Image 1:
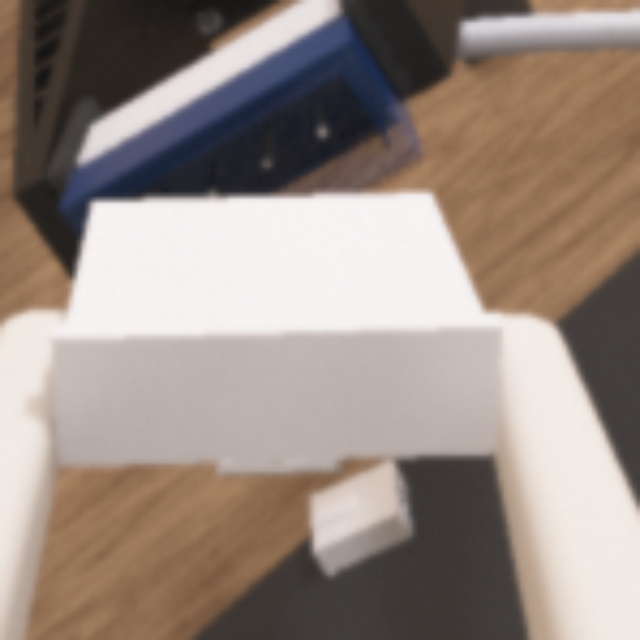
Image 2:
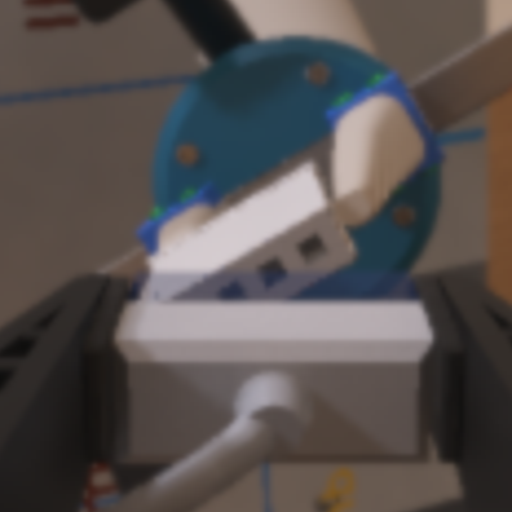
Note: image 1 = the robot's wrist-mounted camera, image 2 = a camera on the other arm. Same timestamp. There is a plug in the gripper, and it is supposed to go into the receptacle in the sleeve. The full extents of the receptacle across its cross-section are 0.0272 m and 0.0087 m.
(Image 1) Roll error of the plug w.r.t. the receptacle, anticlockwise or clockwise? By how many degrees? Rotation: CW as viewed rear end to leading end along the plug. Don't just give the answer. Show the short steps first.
Across its leading end, its midline runs from (96, 250) to (429, 241)
Matched to the receptacle, that would run from (123, 328) to (407, 161)
So it's rolled about 31° clockwise
=> clockwise, 31 deg
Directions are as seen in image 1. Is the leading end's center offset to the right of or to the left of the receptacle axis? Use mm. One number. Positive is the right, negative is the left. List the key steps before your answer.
Leading end at (263, 246), receptacle at (239, 185)
Gap along the axis ≈ 17.4 mm
Pushed straight in, it lands at (265, 173)
Its miss has a component of 25.4 px to the right
Scale that way ≈ 10.83 px/mm
Offset = 25.4 / 10.83 = 2.3 mm
=> 2.3
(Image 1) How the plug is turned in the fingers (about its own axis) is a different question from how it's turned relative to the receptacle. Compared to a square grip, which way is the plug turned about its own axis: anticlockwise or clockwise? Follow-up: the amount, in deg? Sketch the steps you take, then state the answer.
Across its leading end, its midline runs from (96, 250) to (429, 241)
Square in the fingers, that would run from (96, 247) to (429, 244)
So it's rolled about 1° anticlockwise
=> anticlockwise, 1 deg
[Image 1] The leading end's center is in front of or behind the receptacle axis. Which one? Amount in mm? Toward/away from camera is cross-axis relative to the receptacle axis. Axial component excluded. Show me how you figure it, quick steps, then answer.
Image 1: leading end at (263, 246), receptacle at (239, 185)
Image 2: leading end at (252, 284), receptacle at (273, 323)
Let g be the gap along the axis, d the offset away from image 1's camera, and s the offset to the right in image 1
s ≈ 2.3 mm
In image 1 it looks 4.7 mm out along the axis: 0.35 g + 0.94 d - 0.02 s = 4.7
In image 2 it looks 5.1 mm out along the axis: 0.31 g - 0.78 d - 0.54 s = 5.1
Solving: g = 17.1 mm, d = -1.3 mm
=> in front, 1.3 mm
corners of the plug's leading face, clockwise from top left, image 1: (93, 200), (430, 192), (428, 290), (98, 299)
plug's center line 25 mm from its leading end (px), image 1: (276, 386)
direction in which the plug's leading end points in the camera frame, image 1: [-0.03, -0.26, 0.96]
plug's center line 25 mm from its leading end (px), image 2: (246, 237)
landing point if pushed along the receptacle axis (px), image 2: (250, 325)
